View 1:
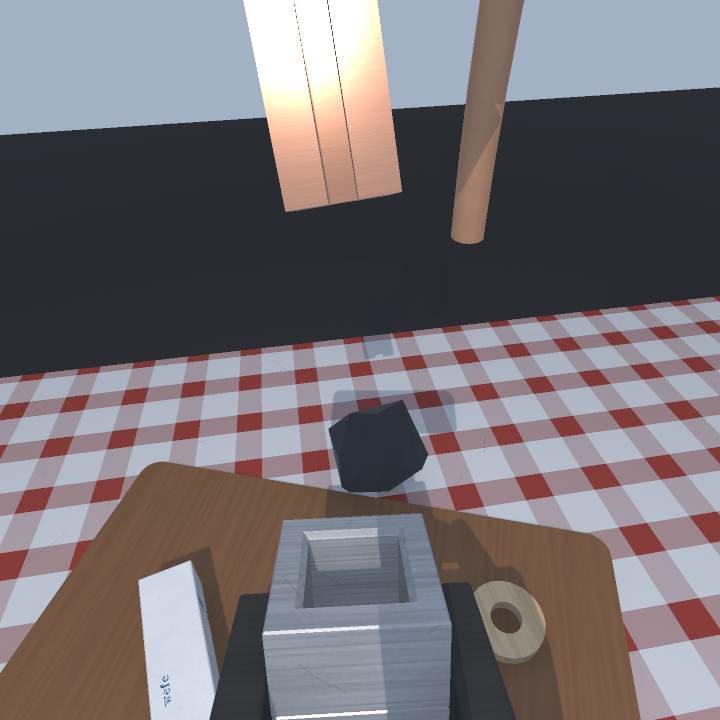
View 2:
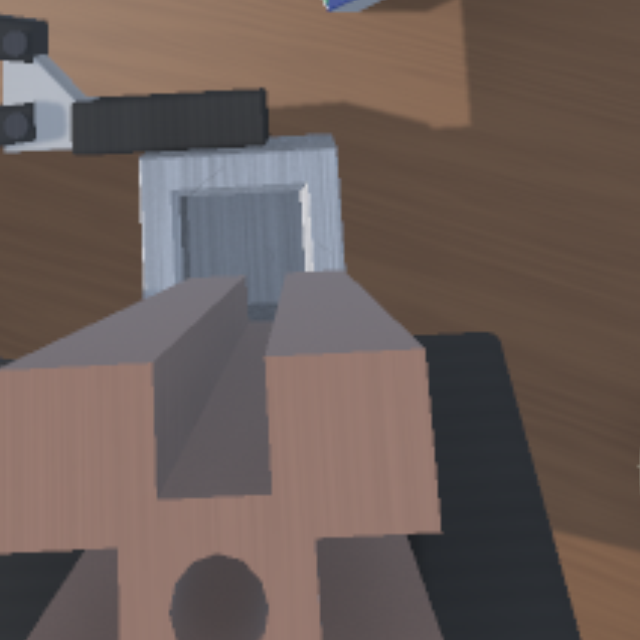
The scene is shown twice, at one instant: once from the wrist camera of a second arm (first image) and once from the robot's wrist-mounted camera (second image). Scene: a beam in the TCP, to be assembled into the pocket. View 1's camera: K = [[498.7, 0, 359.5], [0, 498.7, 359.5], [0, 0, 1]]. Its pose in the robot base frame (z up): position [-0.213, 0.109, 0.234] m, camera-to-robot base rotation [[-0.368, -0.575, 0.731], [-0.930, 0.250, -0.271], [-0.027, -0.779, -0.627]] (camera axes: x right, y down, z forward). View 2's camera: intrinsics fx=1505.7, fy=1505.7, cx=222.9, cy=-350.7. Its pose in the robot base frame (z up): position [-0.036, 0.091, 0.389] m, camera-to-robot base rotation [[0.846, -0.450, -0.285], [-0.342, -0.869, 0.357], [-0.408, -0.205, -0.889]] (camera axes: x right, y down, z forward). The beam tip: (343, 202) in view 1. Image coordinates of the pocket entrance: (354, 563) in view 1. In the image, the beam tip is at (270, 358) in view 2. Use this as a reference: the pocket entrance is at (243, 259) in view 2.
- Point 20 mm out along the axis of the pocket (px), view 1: (351, 483)
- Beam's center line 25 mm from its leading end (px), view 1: (318, 53)
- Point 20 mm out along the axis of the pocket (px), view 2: (239, 278)
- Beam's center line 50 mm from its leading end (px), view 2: (262, 401)
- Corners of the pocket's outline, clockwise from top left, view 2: (178, 197), (300, 191), (308, 322), (185, 328)
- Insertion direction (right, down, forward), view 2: [0.04, 0.23, 0.97]
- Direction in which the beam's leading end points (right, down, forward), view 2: [0.05, 0.36, 0.93]
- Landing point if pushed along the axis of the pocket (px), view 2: (275, 262)
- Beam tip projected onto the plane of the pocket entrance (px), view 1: (357, 546)

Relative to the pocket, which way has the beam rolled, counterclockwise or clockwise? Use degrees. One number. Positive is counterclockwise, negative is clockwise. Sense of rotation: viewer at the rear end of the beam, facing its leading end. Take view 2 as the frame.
0

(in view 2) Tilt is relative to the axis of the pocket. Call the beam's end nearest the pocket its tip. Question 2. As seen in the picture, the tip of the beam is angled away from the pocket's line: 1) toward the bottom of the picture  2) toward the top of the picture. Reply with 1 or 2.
1

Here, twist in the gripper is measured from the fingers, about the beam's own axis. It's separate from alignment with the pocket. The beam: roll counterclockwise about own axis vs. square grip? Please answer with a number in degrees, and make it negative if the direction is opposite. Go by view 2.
0

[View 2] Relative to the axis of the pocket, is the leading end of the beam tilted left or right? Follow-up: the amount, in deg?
0 degrees

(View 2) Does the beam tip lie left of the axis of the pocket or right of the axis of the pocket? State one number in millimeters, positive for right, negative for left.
+5.7

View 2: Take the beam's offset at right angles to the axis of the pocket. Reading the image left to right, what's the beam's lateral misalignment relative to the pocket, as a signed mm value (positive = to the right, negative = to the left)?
+5.7 mm
